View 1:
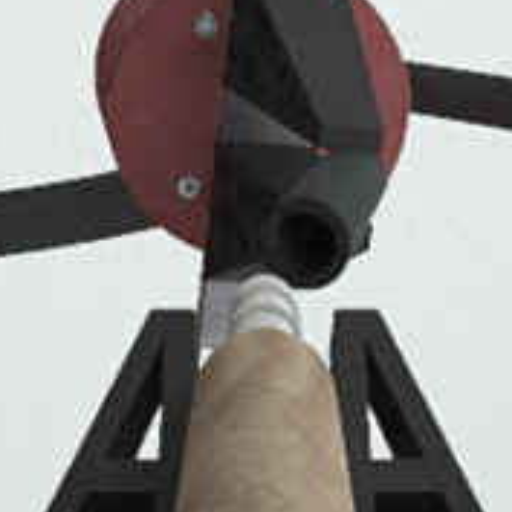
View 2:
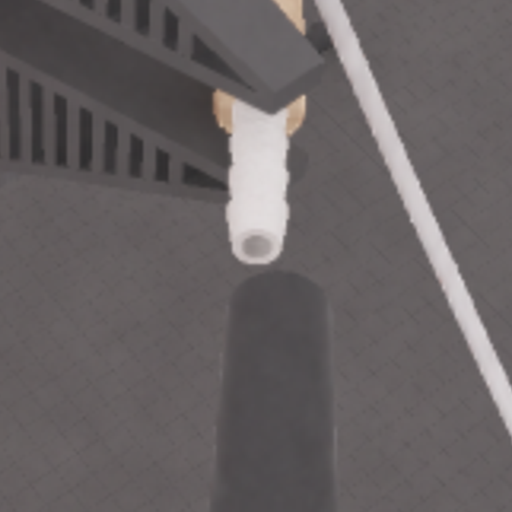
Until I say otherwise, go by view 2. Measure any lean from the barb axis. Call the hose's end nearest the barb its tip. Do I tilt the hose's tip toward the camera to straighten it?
Yes.
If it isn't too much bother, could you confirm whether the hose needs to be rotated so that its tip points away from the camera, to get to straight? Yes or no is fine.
No
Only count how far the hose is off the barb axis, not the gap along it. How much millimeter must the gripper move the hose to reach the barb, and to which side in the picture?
2.6 mm to the left
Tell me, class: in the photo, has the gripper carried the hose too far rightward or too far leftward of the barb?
It has carried it too far rightward.
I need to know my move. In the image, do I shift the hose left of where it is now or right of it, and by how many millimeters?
Left of it, 2.6 mm
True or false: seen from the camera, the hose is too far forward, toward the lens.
True
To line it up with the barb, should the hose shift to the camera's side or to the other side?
the other side
